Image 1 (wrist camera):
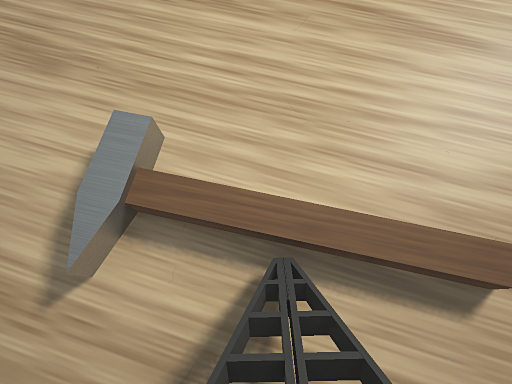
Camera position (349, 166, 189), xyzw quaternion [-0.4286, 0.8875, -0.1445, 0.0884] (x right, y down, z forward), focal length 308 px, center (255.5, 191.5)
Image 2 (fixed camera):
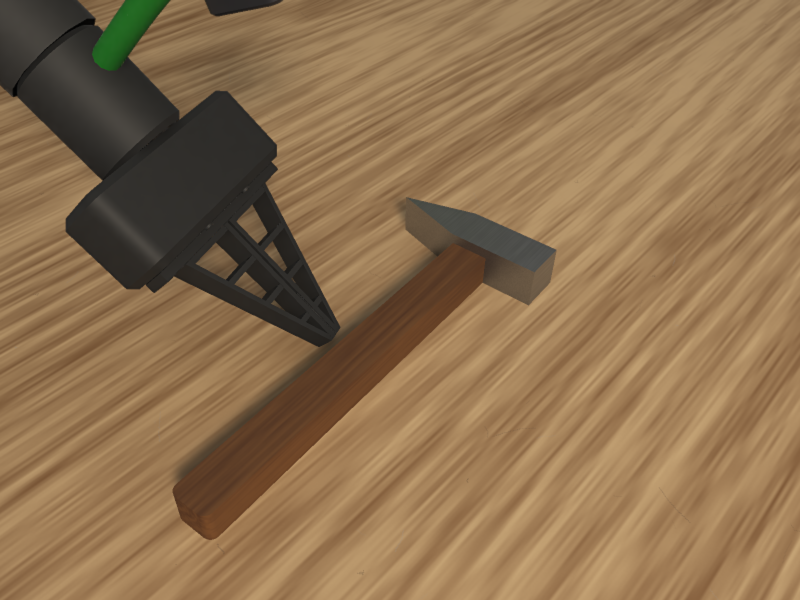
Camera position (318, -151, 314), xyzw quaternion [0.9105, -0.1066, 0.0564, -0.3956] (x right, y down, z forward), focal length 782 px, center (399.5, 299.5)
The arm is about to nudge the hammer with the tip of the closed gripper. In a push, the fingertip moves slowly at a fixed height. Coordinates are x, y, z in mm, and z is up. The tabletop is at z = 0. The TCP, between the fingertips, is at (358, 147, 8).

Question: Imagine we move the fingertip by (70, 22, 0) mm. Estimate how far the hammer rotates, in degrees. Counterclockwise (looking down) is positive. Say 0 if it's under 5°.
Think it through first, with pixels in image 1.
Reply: The push goes from (283, 265) to (183, 198).
In image 1, it goes mostly left.
The center of mass is at (141, 184). Projected to the push's height, it's at (144, 187).
The push's line passes above the center of mass.
Pushing left, above the center of mass, turns it counterclockwise.
Answer: 19

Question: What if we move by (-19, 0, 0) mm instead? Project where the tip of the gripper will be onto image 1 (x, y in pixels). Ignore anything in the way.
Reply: (305, 293)

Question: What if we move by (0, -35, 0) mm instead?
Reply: (328, 227)

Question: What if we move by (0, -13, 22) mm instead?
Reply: (304, 245)

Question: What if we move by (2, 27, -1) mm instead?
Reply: (243, 294)

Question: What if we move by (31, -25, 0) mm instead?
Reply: (282, 200)
